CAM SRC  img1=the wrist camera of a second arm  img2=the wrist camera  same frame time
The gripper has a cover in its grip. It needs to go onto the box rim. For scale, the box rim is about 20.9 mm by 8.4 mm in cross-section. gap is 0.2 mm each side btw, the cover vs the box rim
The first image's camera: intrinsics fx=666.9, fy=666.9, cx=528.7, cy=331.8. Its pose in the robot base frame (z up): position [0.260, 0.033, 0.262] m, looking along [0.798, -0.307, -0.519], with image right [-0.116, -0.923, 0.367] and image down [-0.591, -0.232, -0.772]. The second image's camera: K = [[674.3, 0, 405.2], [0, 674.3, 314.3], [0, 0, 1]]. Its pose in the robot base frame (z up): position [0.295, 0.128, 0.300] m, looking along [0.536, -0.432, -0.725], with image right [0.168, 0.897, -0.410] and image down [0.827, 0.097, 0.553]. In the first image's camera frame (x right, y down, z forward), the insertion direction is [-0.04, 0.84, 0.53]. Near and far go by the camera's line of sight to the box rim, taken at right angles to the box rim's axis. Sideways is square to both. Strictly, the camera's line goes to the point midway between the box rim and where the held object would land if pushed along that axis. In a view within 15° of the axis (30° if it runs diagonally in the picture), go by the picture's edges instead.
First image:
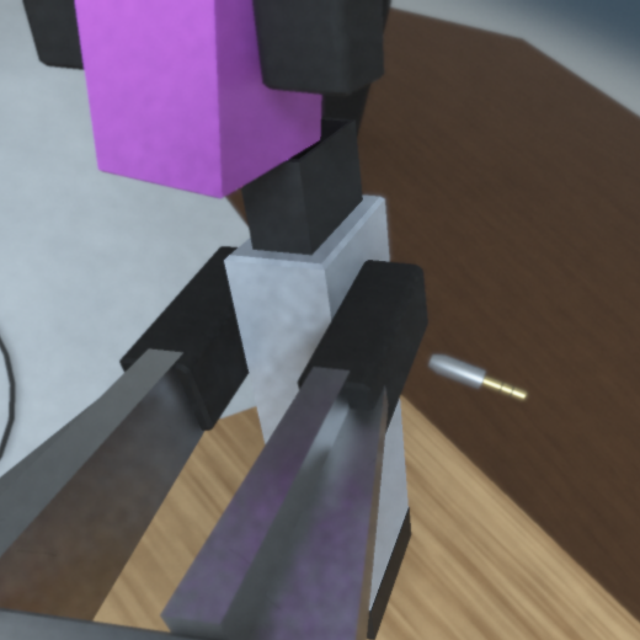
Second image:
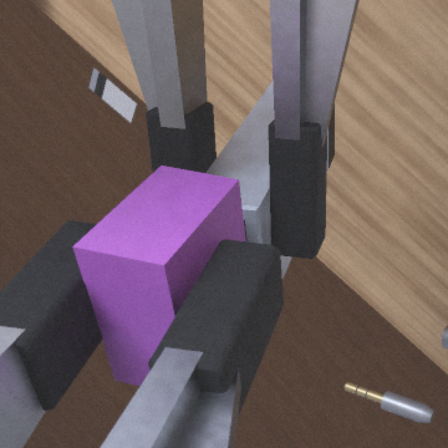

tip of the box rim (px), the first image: (300, 136)
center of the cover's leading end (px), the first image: (224, 154)
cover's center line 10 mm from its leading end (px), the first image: (221, 67)
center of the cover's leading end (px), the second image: (211, 238)
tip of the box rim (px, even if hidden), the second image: (208, 300)
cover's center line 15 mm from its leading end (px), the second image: (167, 291)
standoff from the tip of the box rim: 1.8 mm
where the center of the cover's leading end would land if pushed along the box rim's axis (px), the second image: (214, 233)
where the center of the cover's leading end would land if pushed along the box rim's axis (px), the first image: (227, 169)
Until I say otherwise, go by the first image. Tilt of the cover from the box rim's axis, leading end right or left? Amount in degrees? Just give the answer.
8.6° left
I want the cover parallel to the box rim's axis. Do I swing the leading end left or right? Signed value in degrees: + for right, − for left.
8.6
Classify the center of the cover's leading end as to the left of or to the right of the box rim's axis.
left
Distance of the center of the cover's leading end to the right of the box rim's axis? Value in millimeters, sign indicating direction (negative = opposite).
-9.5
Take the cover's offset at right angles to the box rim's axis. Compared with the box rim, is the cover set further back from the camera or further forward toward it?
Further forward
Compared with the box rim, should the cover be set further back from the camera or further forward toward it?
Further back
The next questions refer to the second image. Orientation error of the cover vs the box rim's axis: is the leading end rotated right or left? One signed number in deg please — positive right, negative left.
5.8
